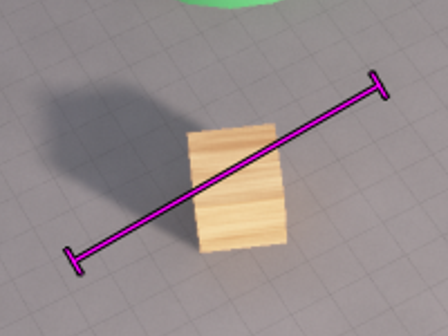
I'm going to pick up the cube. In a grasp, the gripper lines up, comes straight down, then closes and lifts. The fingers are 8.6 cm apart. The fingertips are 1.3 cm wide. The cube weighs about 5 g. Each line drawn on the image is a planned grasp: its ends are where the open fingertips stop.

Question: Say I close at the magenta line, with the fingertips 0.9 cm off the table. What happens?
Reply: It's held firmly, and lifts cleanly.
